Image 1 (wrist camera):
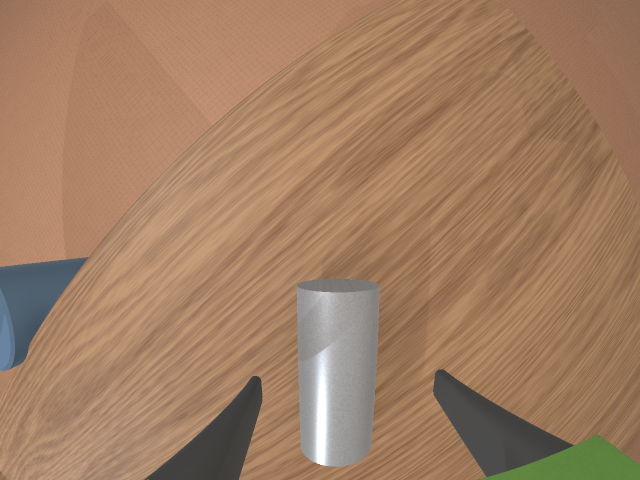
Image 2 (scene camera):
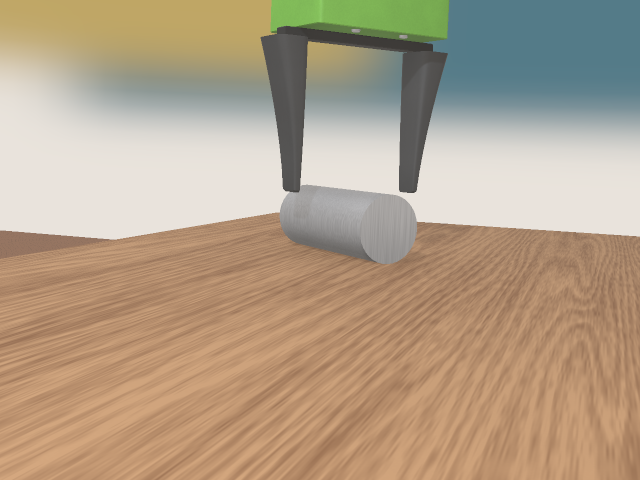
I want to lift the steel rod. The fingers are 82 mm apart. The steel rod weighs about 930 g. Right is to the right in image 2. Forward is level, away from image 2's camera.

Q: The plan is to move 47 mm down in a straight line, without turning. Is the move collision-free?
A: No
